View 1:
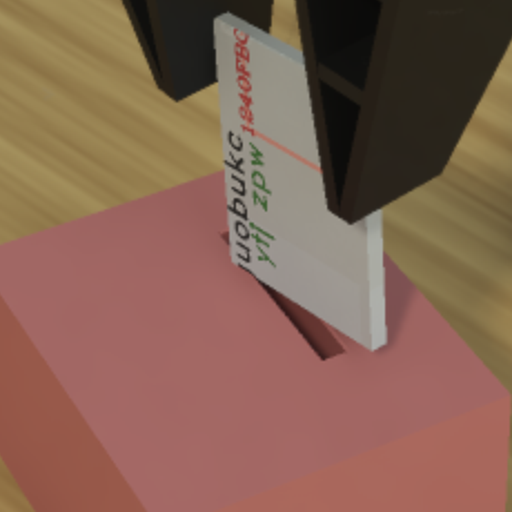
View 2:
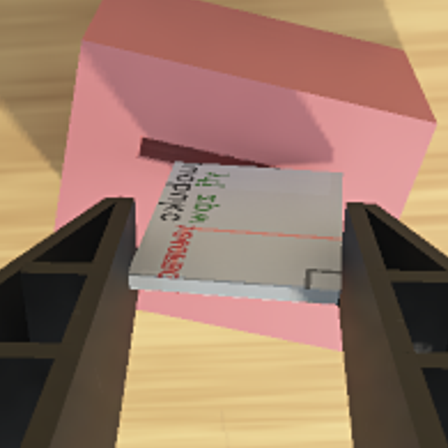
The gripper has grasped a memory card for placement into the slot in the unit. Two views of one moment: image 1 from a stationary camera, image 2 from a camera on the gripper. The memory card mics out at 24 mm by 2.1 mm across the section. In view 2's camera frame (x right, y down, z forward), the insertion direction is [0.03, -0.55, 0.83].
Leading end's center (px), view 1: (306, 302)
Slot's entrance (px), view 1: (281, 289)
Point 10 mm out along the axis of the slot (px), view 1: (280, 220)
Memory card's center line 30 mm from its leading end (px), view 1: (293, 69)
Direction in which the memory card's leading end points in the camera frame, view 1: [0.04, 0.86, 0.51]
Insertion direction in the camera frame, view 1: [0.01, 0.80, 0.60]
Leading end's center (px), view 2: (258, 173)
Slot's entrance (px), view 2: (224, 166)
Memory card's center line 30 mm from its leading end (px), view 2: (234, 280)
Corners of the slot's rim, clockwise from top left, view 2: (141, 137), (310, 175), (304, 193), (138, 156)
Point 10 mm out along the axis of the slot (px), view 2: (222, 198)
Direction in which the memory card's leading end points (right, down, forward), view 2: [0.13, -0.51, 0.85]
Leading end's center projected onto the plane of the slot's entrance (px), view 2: (257, 169)
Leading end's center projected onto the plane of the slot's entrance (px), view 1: (307, 311)

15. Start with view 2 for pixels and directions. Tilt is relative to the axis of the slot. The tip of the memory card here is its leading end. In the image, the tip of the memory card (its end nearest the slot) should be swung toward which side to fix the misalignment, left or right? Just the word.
left

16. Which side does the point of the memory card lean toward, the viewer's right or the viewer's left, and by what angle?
The viewer's right, 5.6°

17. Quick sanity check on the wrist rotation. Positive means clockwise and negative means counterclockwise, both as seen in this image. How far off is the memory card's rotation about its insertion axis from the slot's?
-12.6°

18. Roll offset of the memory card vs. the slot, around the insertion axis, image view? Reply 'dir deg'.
ccw 12.6

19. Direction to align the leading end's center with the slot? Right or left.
Left

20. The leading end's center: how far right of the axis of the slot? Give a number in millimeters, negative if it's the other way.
4.8

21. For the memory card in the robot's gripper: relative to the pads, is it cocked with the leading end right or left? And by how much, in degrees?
Right, 5.7°

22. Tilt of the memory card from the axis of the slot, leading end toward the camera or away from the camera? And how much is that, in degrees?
Away, 2.2°

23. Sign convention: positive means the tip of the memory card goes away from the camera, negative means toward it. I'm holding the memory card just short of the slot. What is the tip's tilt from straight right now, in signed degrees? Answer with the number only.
2.2

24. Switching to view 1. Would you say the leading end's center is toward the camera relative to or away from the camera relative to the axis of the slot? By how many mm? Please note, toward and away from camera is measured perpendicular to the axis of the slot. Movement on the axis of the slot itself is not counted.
Toward, 3.9 mm

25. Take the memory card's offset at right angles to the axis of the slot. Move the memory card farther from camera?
Yes
